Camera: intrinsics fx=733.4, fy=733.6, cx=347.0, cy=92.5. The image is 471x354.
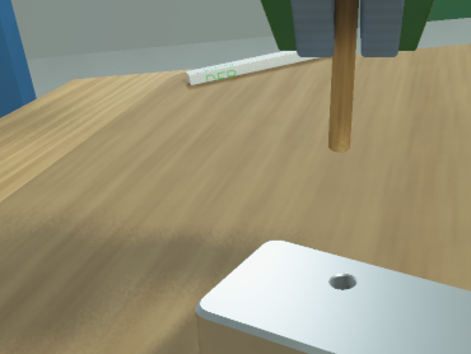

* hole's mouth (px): [342, 281]
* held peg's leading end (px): [339, 147]
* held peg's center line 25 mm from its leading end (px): [345, 22]
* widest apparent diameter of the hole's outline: 25 px
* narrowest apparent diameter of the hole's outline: 15 px
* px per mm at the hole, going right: 4.9
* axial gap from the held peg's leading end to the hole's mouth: 29.9 mm
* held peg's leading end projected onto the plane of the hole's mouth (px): [340, 282]
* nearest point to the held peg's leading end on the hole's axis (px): [341, 146]
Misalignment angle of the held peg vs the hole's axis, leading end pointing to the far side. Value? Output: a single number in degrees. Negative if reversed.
+5
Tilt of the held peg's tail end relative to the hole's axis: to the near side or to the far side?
near side
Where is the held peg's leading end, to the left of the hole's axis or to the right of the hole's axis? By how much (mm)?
left, 0.5 mm
